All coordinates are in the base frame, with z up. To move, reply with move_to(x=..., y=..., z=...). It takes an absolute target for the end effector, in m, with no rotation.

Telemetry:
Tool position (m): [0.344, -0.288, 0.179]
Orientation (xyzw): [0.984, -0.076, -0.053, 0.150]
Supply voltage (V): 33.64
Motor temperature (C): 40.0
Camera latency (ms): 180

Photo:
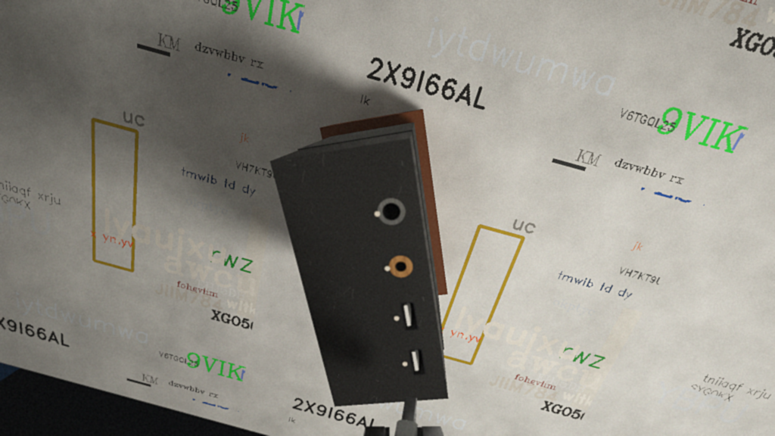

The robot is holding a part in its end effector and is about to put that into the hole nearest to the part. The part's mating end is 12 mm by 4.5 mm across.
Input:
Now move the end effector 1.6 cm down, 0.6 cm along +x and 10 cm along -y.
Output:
move_to(x=0.350, y=-0.388, z=0.163)

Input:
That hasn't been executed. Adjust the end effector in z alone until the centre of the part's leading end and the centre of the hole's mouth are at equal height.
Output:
move_to(x=0.344, y=-0.288, z=0.159)
